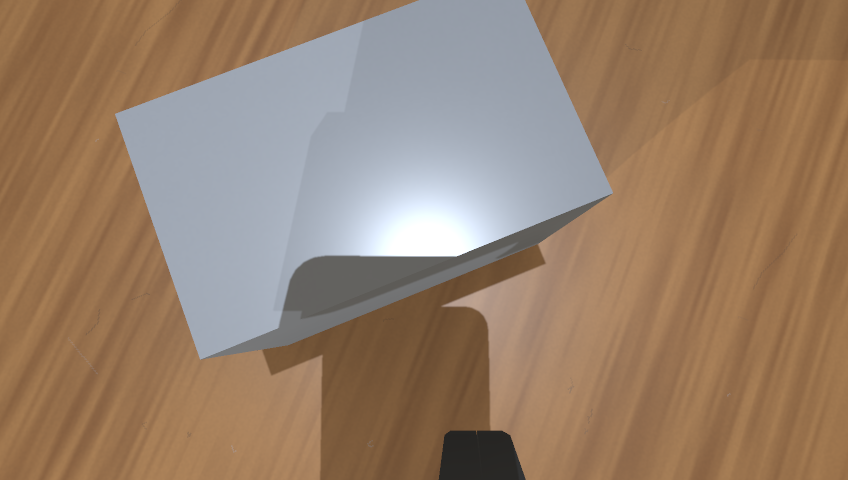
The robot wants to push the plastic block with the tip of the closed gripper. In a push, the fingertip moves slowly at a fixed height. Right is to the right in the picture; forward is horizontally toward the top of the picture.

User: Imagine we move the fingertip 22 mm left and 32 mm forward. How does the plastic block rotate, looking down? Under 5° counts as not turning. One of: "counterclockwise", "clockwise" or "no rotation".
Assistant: clockwise

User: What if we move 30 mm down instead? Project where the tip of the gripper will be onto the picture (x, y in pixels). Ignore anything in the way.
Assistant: (463, 413)

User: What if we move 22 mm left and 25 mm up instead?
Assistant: (330, 474)
